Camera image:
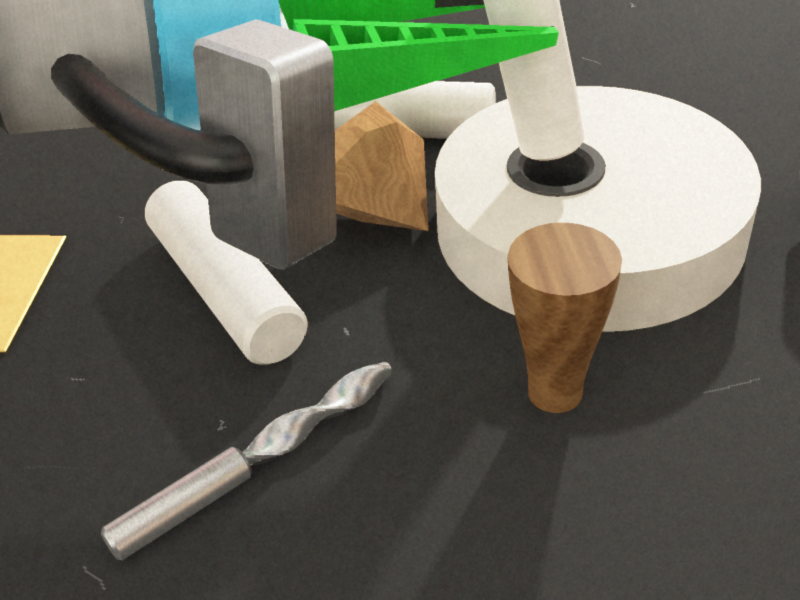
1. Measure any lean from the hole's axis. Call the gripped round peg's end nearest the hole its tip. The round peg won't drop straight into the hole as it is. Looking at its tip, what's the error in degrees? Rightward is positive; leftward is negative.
+14°
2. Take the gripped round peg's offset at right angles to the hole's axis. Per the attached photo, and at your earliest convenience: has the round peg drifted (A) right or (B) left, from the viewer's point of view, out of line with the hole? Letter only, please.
B
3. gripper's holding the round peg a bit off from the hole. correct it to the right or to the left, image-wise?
to the right
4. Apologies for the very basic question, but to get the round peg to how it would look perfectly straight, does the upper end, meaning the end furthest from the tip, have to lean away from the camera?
No
